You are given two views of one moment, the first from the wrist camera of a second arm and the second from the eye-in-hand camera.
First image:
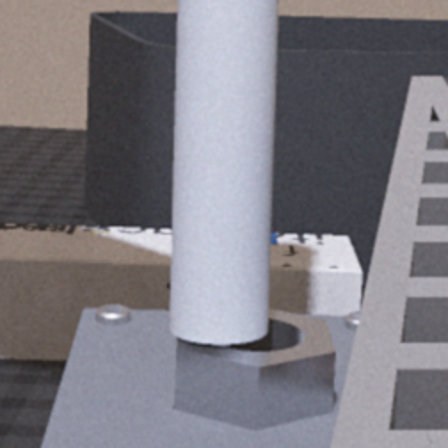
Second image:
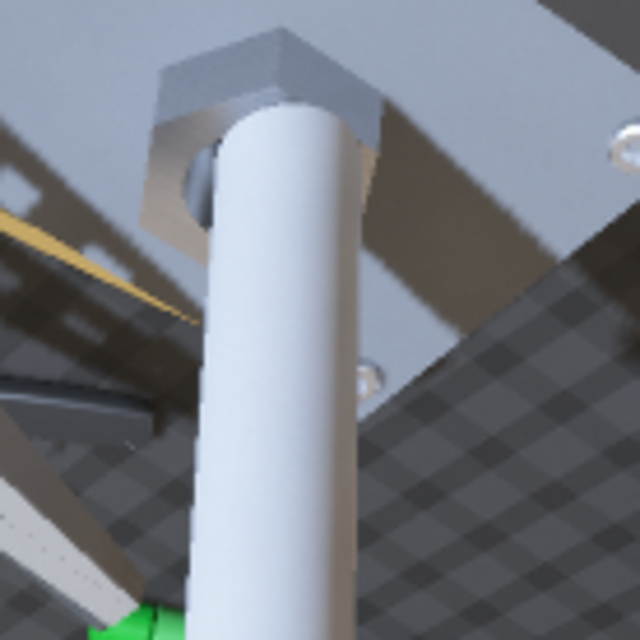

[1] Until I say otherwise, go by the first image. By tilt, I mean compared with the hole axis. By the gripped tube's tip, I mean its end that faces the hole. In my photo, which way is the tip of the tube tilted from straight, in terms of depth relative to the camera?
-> Toward the camera
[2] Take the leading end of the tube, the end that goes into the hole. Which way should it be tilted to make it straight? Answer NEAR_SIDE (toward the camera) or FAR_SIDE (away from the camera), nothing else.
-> FAR_SIDE
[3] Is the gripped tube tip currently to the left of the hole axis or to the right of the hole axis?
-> left
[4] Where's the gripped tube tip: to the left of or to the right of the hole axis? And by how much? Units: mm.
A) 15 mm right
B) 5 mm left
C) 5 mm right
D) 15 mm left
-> B
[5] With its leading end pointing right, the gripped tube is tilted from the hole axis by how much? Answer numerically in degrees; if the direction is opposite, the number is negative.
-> 1
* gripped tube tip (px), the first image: (218, 328)
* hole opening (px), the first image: (254, 333)
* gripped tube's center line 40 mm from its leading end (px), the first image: (226, 54)
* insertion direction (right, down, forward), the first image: [-0.05, 0.99, 0.14]
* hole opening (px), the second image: (254, 190)
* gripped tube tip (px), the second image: (288, 162)
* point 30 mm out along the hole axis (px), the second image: (227, 403)
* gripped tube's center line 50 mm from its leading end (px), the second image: (272, 550)
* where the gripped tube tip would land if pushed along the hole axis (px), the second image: (288, 158)
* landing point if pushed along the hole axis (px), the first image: (218, 332)
